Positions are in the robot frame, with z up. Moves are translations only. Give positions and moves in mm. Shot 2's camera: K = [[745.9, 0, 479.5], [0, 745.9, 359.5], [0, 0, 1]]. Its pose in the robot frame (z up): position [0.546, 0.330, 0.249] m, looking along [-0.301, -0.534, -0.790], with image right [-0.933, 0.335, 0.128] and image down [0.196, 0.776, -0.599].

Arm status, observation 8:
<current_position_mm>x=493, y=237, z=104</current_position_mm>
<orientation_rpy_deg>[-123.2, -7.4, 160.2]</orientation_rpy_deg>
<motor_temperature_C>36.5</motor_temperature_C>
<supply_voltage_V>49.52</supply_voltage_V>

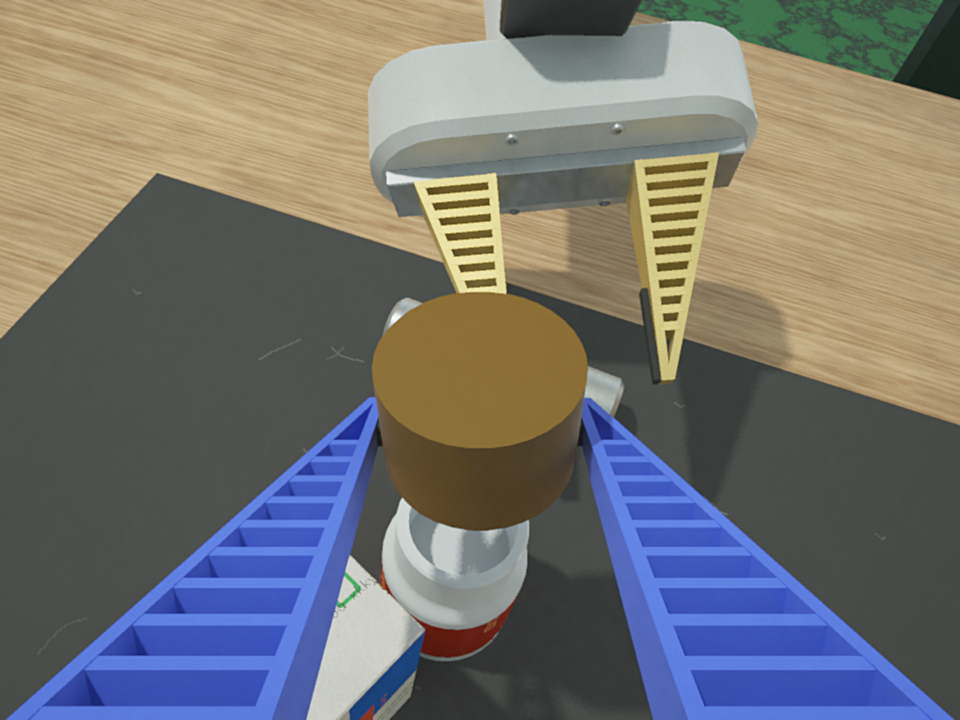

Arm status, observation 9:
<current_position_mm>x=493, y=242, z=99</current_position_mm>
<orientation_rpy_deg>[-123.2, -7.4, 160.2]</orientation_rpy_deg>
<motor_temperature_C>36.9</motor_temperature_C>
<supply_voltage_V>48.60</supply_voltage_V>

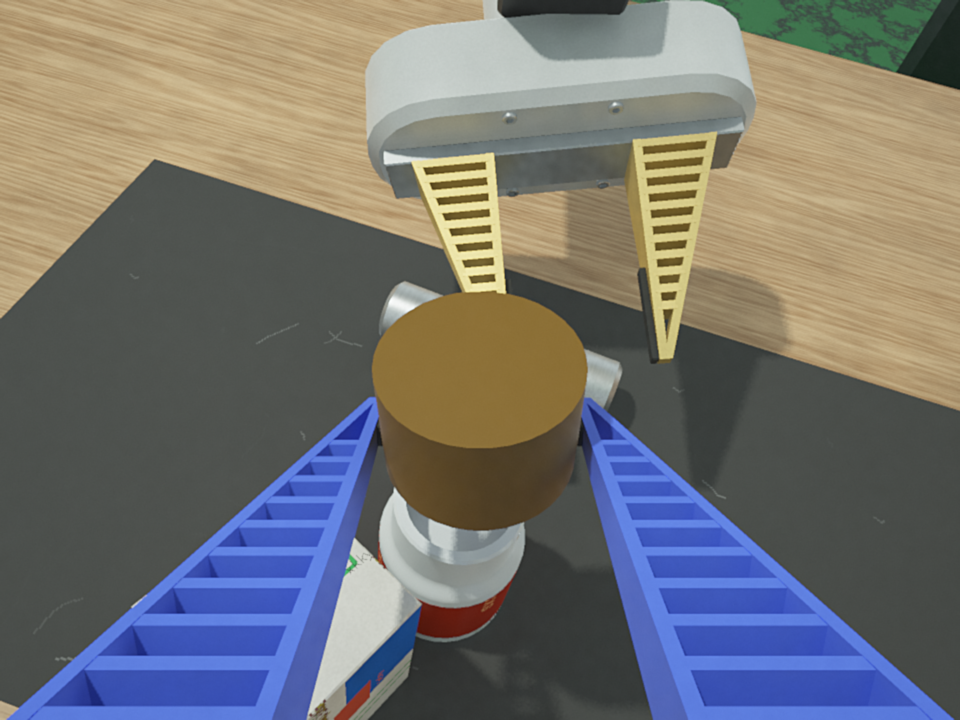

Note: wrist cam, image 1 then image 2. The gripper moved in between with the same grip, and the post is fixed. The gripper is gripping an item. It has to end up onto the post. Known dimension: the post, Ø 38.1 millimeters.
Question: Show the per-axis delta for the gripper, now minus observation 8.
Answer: x=0, y=5, z=-5

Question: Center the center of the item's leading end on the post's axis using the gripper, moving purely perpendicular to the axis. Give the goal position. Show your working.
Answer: Now at x=493, y=242, z=99
Move by x=-3, y=-8, z=0
x: 493 - 3 = 490
y: 242 - 8 = 234
z: 99 + 0 = 99
So: x=490, y=234, z=99

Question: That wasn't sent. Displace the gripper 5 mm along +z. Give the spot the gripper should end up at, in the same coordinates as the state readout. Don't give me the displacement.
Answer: x=493, y=242, z=104
